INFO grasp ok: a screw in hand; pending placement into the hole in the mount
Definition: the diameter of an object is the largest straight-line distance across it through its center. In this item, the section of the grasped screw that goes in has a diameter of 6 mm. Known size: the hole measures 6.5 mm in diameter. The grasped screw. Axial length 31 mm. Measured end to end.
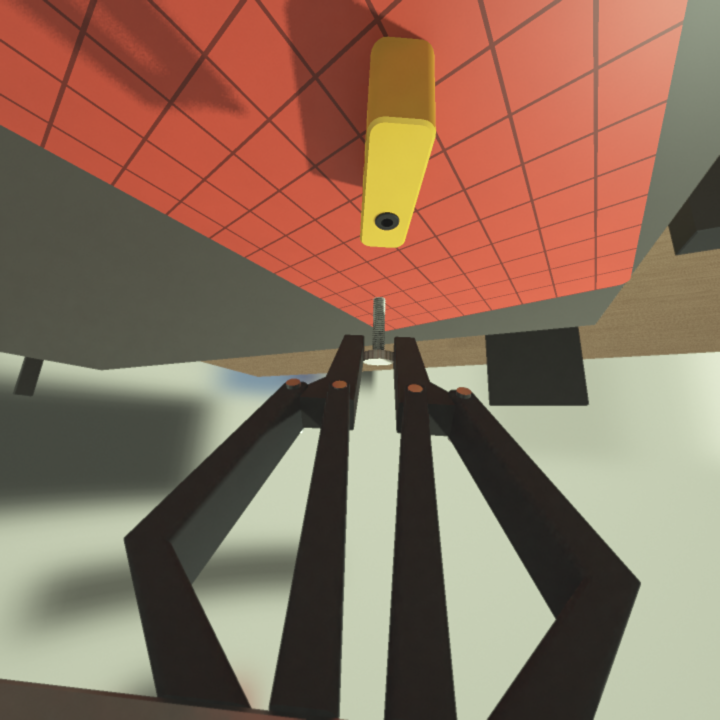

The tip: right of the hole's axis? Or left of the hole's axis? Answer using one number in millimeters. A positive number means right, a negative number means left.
-2.8
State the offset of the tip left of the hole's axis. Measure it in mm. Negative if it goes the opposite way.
2.8
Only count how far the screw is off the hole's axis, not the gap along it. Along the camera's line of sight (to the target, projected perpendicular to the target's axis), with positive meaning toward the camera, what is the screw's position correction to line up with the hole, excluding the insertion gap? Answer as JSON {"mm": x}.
{"mm": -1.2}
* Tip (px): (379, 299)
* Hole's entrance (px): (387, 222)
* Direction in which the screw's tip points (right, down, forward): [0.03, -0.98, 0.22]
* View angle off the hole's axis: 51°
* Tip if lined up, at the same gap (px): (384, 300)
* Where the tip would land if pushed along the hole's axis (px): (381, 221)
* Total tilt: 2°
